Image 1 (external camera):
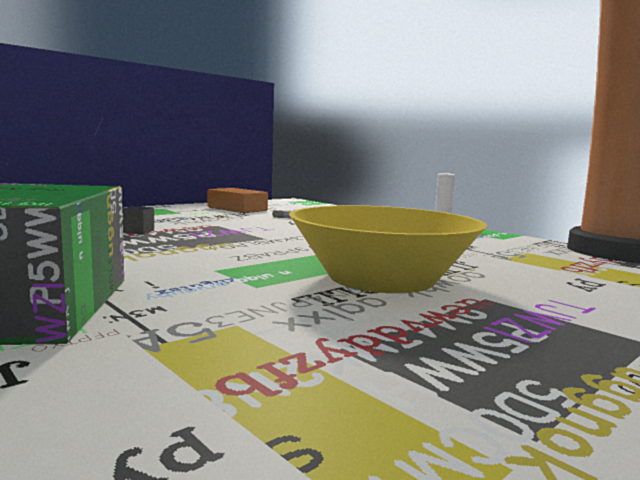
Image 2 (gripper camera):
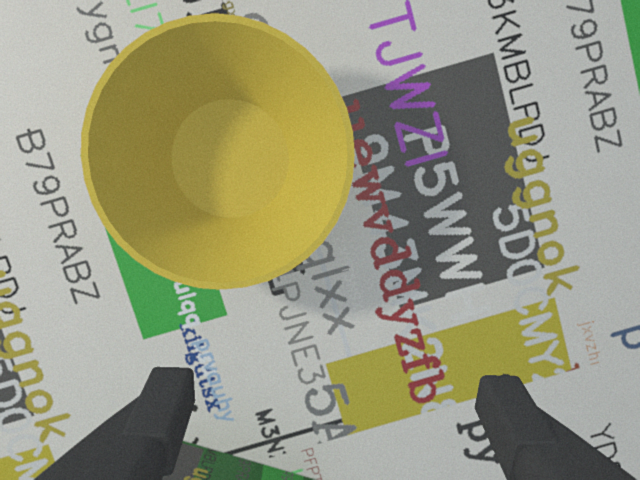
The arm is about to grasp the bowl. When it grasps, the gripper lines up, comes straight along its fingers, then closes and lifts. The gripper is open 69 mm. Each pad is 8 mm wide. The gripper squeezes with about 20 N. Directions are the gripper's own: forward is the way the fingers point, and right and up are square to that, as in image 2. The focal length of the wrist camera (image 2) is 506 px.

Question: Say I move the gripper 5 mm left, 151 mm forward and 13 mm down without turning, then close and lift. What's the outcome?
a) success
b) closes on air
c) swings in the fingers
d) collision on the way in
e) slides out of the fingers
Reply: c
